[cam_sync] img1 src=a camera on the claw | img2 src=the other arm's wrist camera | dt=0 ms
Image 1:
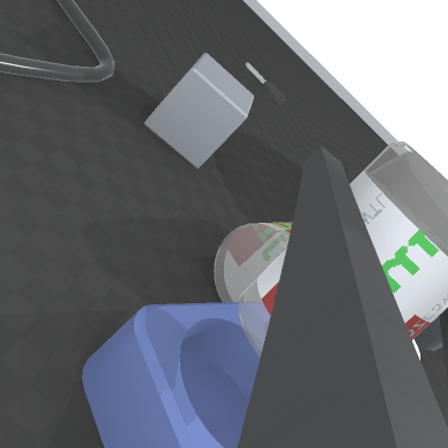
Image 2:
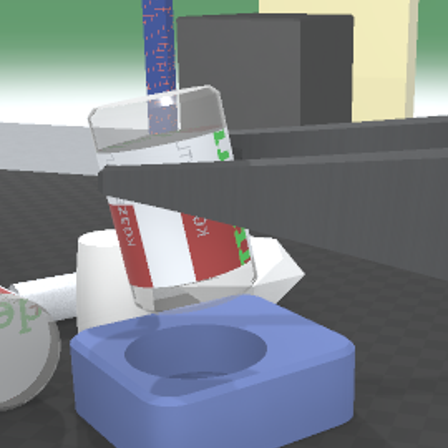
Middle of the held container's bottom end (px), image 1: (287, 350)
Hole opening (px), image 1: (244, 386)
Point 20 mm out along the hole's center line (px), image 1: (296, 344)
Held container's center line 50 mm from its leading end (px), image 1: (431, 210)
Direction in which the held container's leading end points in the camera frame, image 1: [-0.68, 0.71, 0.15]
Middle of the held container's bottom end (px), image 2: (197, 294)
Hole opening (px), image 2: (196, 349)
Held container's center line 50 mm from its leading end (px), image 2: (158, 123)
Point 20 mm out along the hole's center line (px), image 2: (194, 286)
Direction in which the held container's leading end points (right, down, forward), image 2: [0.18, 0.94, 0.29]
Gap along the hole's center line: 18 mm
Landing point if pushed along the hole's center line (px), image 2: (200, 351)
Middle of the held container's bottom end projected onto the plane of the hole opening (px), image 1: (240, 388)
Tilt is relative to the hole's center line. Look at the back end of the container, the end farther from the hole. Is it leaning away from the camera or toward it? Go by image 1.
Away
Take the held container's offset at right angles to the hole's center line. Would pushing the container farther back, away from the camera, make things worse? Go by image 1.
No
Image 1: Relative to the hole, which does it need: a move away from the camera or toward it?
away
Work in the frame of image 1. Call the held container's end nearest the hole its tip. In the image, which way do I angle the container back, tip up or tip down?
Tip up
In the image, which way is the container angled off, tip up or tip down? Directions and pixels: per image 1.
Tip down
